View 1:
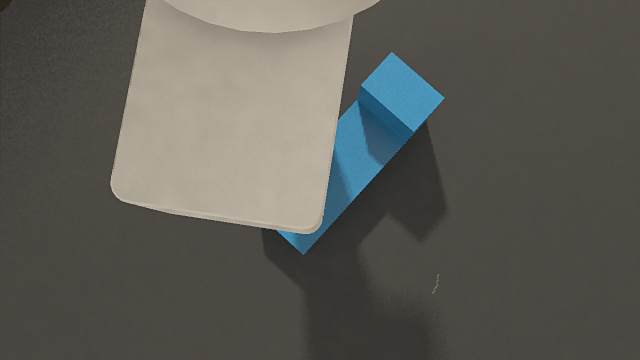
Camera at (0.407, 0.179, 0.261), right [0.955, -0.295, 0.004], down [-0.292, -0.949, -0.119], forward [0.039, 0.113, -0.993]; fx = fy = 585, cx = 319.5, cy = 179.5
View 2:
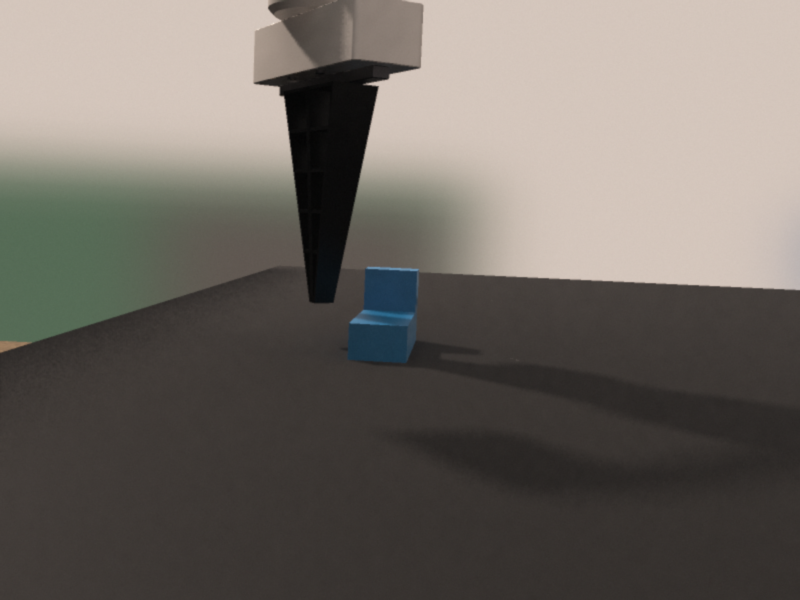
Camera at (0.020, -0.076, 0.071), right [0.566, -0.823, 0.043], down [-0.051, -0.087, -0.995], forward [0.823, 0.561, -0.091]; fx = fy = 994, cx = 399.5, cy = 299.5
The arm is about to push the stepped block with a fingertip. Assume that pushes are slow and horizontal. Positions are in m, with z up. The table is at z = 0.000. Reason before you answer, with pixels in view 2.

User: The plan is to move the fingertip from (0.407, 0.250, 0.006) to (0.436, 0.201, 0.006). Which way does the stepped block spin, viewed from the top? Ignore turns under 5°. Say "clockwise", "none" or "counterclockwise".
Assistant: Center of mass: (386, 322)
Path: (299, 332) to (409, 338)
Looking along the push, its line passes 0.007 m right of the center of mass.
Pushing on the right turns it counterclockwise.
Answer: counterclockwise
